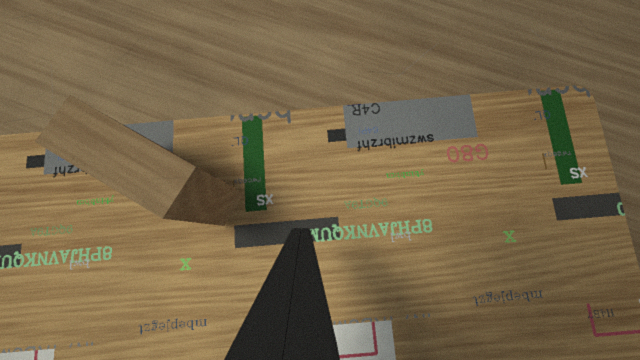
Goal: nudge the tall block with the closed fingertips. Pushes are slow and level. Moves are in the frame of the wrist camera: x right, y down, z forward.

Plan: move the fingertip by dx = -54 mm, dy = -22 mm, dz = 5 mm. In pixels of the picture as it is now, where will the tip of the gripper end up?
[174, 179]

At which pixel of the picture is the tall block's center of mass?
[161, 173]

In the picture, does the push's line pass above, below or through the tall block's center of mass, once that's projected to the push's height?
Through it

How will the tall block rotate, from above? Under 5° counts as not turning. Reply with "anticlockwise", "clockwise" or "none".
none
